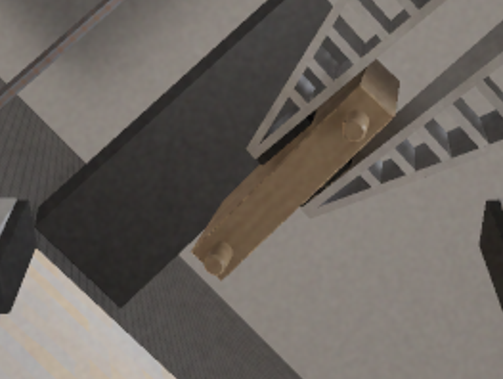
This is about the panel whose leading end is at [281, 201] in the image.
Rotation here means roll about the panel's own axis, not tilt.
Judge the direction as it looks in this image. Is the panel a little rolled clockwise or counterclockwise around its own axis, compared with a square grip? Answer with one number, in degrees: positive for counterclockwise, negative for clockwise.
+4

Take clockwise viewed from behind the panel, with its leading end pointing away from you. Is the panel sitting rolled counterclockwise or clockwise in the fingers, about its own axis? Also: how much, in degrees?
4 deg clockwise

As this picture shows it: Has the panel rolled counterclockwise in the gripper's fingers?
Yes

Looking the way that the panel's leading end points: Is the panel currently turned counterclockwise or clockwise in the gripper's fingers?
Clockwise
